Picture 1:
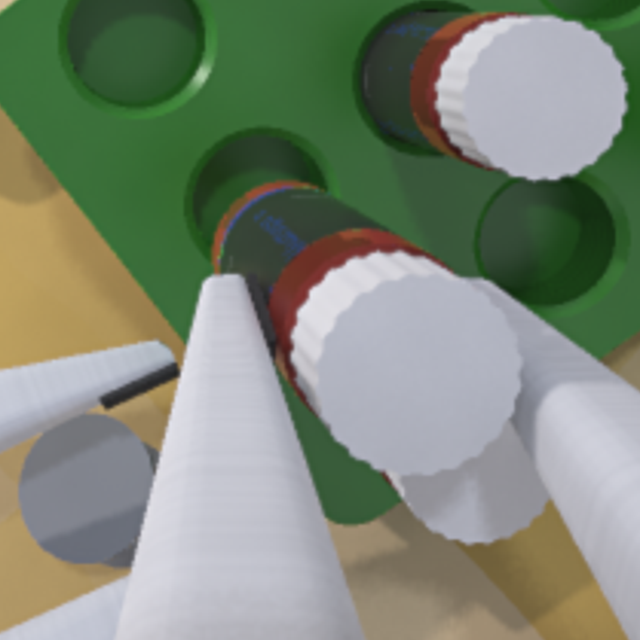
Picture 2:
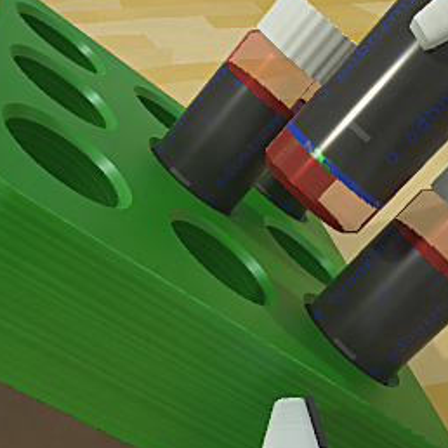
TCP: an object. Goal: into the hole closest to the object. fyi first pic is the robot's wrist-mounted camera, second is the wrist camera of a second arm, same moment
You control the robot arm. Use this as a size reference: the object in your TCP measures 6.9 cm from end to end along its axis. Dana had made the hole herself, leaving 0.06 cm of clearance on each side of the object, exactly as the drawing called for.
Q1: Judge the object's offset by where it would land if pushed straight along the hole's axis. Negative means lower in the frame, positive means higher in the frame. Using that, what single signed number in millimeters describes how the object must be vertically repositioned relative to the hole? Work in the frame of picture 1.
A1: +4.7 mm

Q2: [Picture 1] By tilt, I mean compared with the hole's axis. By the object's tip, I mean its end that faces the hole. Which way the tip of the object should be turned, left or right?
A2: It should be turned to the right.

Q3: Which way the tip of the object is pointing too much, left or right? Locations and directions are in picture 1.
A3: It points too much to the left.

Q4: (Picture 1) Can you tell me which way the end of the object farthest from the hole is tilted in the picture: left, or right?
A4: Right
